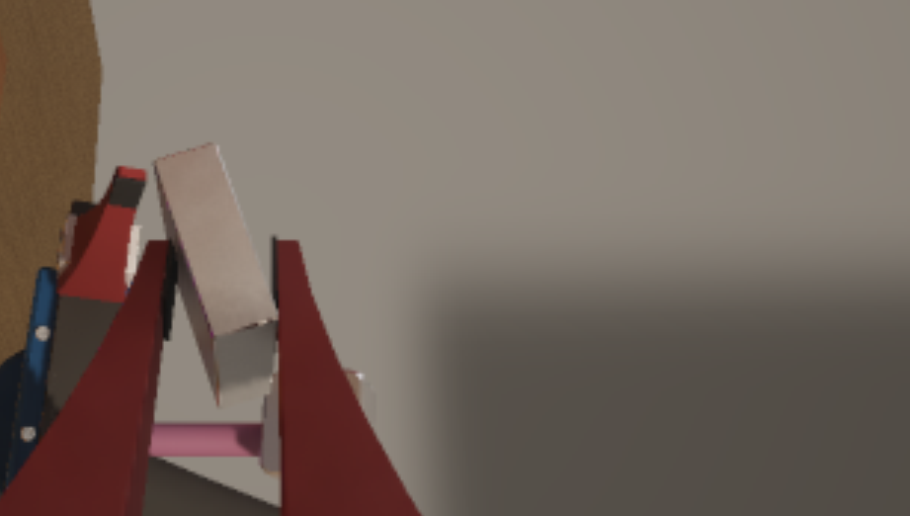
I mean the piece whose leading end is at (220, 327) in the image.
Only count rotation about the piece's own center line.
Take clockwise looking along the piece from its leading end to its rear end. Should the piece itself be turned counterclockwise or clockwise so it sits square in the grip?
Counterclockwise
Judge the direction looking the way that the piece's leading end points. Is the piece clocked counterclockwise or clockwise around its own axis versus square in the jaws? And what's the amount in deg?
19° counterclockwise
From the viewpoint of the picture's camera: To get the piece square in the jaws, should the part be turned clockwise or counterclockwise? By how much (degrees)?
19° clockwise
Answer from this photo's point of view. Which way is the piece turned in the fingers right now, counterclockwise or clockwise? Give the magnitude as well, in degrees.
19° counterclockwise
